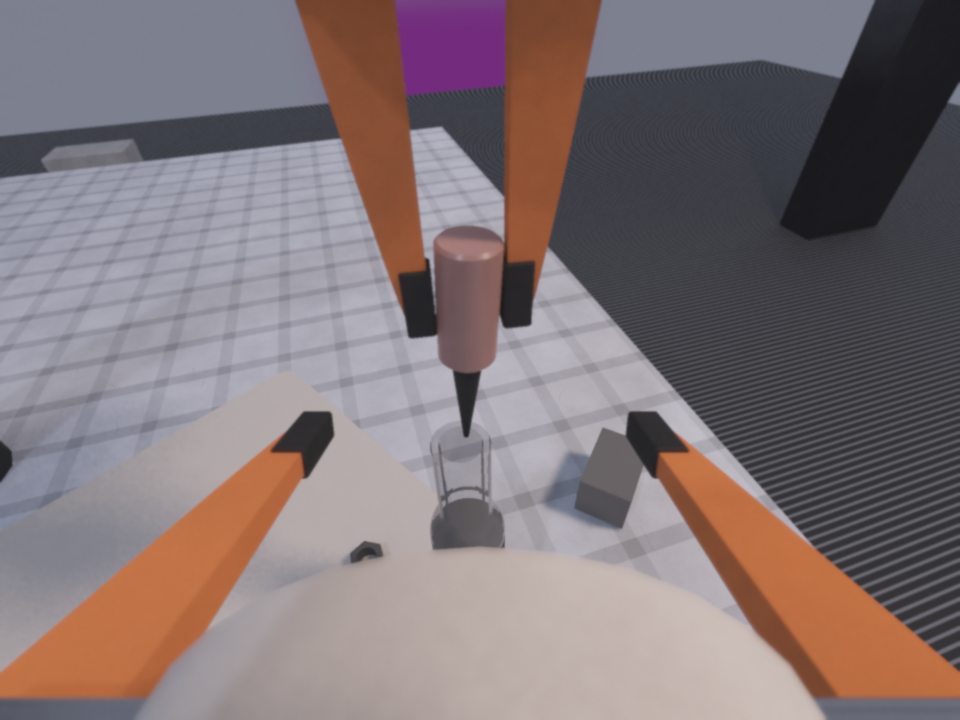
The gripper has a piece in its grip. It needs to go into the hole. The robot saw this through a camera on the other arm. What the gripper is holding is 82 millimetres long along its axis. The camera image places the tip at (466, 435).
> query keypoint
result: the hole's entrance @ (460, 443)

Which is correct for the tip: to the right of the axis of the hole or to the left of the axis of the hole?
Right
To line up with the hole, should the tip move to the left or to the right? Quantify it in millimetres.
2.4 mm left
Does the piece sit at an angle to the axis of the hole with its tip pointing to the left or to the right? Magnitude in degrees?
3° left
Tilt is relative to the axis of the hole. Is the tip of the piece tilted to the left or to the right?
The tip is tilted to the left.
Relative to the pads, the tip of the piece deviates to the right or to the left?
Left
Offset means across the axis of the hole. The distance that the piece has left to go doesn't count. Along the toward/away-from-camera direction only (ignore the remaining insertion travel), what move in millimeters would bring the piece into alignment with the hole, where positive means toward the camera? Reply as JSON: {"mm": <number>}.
{"mm": 3.7}
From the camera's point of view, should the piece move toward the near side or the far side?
Toward the near side.
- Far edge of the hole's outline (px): (459, 426)
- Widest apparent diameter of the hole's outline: 45 px
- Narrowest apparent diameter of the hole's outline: 36 px
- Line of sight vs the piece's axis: 39°
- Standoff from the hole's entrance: 0.2 mm
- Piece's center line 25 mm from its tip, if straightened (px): (463, 389)
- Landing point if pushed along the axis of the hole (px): (466, 435)
